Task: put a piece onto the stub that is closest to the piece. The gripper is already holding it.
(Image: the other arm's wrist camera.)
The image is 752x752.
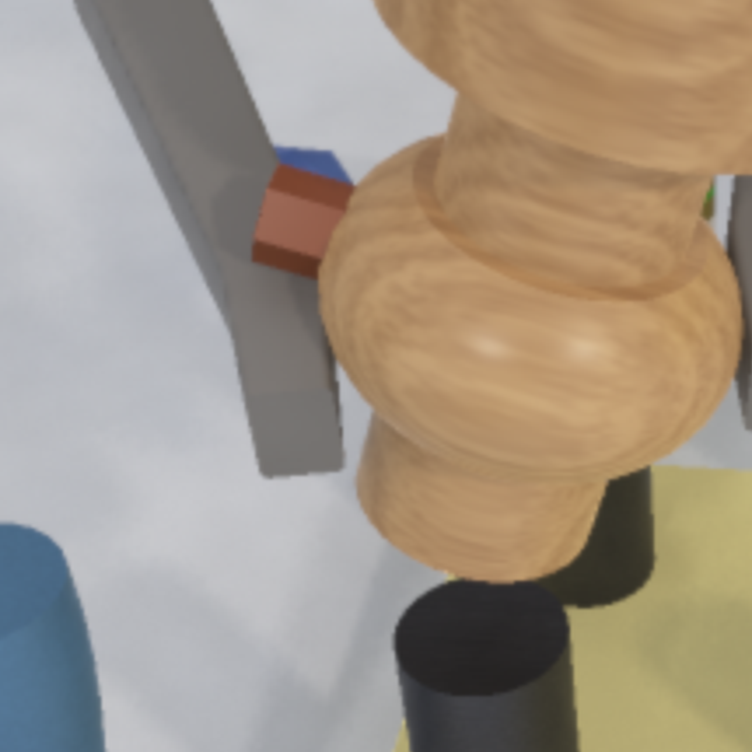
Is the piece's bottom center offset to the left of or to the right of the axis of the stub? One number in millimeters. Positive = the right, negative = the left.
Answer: 0.9
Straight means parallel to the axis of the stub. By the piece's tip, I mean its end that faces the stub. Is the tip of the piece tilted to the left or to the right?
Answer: The tip is tilted to the left.
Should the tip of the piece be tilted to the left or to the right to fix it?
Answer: The tip should be tilted to the right.
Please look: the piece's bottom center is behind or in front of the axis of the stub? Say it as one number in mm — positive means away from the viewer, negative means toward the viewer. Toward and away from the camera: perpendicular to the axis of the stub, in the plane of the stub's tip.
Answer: 2.4
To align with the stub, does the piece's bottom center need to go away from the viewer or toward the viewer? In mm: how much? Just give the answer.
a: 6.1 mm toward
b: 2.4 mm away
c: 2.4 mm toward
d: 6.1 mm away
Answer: c
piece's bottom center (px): (474, 500)
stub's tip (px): (481, 633)
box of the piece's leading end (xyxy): [355, 423, 589, 583]
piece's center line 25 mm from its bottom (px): (525, 333)
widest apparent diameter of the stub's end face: 176 px
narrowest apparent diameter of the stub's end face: 121 px
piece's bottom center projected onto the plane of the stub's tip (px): (488, 618)
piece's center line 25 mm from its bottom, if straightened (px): (454, 328)
